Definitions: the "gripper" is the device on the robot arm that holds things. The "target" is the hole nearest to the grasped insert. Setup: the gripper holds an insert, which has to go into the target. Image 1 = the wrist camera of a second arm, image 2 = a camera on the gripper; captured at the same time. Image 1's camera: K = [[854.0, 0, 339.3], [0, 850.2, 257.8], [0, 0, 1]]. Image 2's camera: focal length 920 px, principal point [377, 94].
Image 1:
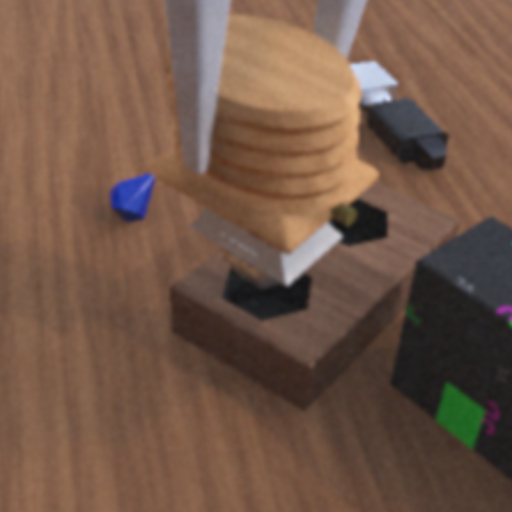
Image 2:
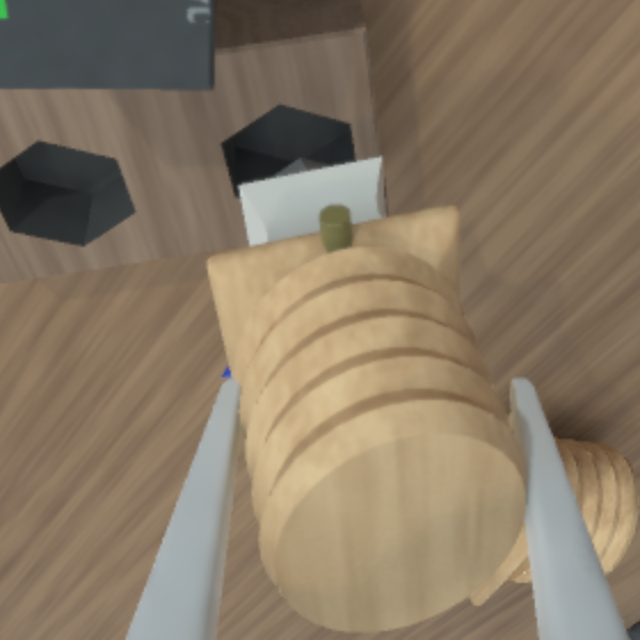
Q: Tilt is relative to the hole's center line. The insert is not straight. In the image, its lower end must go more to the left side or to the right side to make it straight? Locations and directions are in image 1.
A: left

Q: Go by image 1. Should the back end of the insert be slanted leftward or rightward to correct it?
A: It should be slanted rightward.

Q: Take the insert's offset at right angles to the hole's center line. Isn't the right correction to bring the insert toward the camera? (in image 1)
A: No

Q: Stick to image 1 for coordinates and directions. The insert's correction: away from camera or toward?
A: Away from the camera.

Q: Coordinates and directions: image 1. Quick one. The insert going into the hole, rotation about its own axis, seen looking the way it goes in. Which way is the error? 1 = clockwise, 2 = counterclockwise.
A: 1

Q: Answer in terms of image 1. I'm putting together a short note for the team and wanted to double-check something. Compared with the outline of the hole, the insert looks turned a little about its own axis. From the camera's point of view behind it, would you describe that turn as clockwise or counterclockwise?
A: Clockwise

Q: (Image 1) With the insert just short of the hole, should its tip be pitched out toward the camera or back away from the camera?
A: Out toward the camera

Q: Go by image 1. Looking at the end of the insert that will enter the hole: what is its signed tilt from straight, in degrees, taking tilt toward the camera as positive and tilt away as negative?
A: -6°

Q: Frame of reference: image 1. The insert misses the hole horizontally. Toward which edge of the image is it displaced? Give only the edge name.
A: left
